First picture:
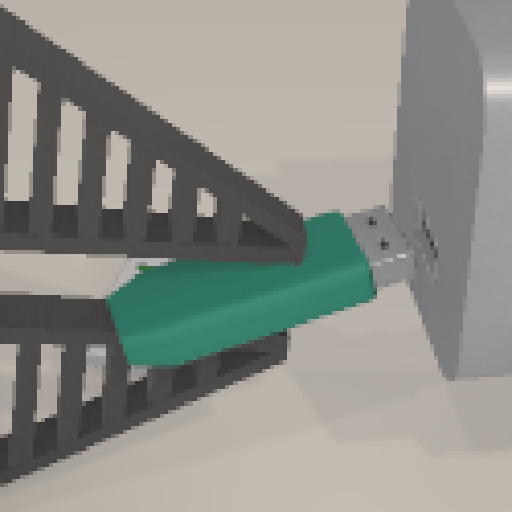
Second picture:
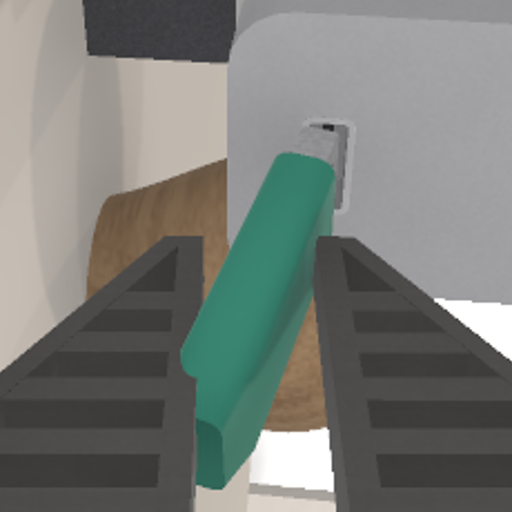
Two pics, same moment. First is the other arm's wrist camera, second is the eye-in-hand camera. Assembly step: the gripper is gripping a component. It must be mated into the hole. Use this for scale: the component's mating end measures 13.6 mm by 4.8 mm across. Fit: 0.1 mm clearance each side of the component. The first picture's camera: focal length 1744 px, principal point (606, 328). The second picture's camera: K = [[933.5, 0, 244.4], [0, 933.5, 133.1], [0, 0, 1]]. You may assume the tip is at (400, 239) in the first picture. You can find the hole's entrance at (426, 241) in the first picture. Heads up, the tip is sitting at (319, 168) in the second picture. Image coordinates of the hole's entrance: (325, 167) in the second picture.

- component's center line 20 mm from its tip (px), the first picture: (271, 281)
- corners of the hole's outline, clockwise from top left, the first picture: (416, 201), (438, 253), (435, 282), (414, 230)
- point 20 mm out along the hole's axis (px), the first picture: (290, 248)
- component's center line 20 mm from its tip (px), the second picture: (271, 280)
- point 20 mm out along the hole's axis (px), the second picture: (320, 268)
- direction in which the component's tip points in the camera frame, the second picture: [0.33, -0.61, 0.72]
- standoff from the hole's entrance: 3 mm
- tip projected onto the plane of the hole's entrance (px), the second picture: (320, 154)
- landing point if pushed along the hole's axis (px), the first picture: (422, 238)
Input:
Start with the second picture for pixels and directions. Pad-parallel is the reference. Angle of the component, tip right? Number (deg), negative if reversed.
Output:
20
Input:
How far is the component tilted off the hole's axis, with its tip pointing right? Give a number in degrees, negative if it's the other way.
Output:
14
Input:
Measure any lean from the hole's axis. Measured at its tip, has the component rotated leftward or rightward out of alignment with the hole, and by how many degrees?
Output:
Rightward, 14°
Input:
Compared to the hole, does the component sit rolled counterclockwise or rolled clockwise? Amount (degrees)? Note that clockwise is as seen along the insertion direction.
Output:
0°
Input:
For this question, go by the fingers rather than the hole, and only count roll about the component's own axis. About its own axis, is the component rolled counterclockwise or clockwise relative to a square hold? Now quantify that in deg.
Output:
2° counterclockwise
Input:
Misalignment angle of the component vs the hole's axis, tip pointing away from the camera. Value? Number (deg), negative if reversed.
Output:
-6
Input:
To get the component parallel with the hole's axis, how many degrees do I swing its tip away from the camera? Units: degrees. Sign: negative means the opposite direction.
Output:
6
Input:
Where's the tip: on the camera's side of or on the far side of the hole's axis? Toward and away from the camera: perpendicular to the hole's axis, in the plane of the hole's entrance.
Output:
camera's side
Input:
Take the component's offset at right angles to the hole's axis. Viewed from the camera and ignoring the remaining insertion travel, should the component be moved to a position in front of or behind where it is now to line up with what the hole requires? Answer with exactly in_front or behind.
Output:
behind
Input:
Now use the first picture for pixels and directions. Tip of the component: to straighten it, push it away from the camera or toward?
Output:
Away
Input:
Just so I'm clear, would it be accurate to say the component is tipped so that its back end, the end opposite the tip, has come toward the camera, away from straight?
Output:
No
